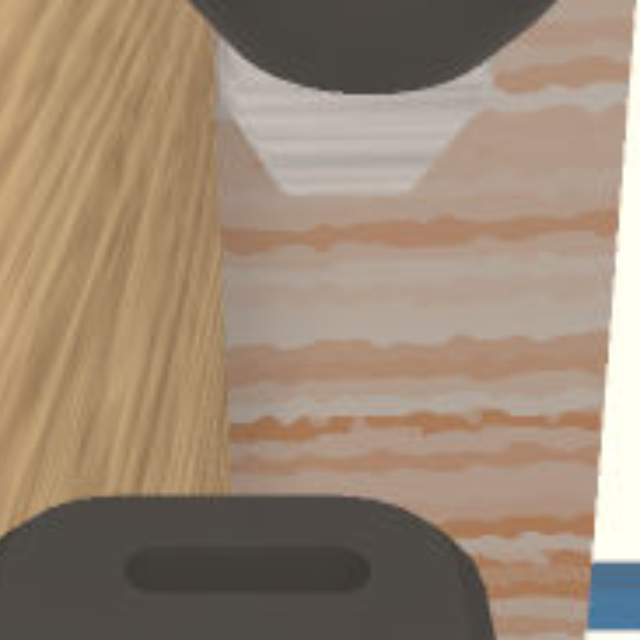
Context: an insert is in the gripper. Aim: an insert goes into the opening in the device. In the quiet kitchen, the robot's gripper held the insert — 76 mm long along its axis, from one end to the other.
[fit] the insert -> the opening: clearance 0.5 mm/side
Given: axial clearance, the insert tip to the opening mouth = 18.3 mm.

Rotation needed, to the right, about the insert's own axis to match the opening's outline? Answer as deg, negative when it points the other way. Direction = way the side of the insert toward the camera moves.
-1

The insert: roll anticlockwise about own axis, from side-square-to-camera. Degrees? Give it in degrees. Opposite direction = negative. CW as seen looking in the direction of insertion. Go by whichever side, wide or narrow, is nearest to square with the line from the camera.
8

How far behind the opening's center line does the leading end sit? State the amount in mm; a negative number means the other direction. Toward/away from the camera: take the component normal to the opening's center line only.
2.4

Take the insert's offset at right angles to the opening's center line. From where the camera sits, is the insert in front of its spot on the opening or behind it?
behind

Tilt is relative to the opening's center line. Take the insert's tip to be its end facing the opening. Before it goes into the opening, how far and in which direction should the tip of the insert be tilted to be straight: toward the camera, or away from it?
7° toward the camera

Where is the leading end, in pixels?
(346, 184)

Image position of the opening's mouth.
(246, 569)

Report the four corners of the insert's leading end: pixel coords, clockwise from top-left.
(277, 175), (412, 173), (415, 192), (279, 195)

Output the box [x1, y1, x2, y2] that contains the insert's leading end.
[277, 173, 415, 195]

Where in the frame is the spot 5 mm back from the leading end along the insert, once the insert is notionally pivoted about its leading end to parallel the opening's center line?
(356, 63)

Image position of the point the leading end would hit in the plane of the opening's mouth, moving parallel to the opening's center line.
(316, 542)

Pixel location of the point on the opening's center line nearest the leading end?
(264, 209)

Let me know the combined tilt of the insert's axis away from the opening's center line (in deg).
7
